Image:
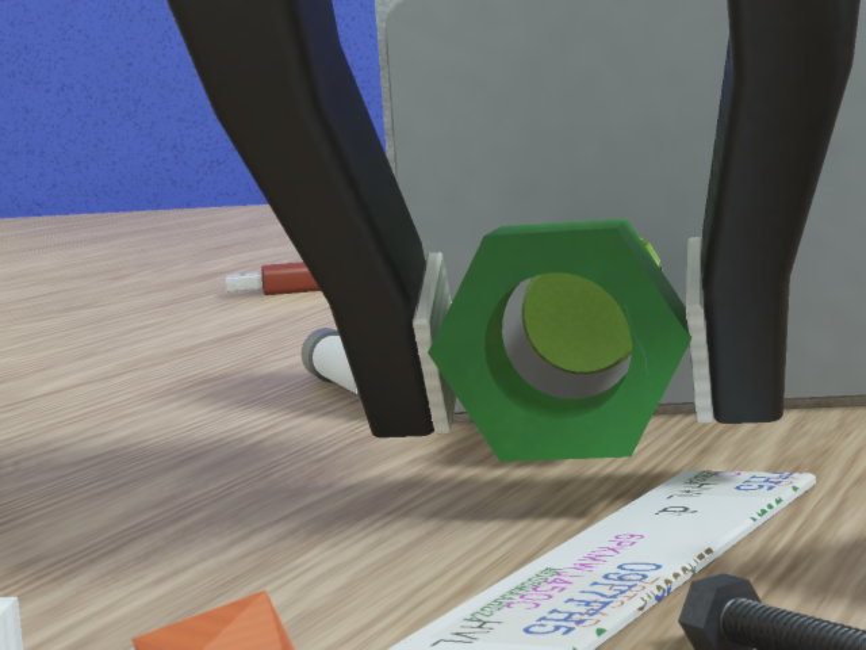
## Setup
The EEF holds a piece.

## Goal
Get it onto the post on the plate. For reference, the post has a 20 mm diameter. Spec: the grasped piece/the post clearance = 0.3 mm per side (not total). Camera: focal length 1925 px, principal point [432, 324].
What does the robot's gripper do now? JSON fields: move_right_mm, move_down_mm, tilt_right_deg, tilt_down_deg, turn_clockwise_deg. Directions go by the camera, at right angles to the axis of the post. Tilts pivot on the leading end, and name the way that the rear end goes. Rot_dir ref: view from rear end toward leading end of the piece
{"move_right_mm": -0.2, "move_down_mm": -0.2, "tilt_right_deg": 0, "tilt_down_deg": 0, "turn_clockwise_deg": 0}
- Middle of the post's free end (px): [581, 314]
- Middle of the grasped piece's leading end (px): [571, 330]
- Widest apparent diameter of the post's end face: 116 px
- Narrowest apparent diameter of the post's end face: 113 px
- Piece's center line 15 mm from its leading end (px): [559, 344]
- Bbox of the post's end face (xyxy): [524, 257, 639, 371]
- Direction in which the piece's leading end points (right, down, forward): [0.18, -0.13, 0.98]
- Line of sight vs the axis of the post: 9°
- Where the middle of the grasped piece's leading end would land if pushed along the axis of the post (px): [583, 315]
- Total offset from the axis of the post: 0 mm
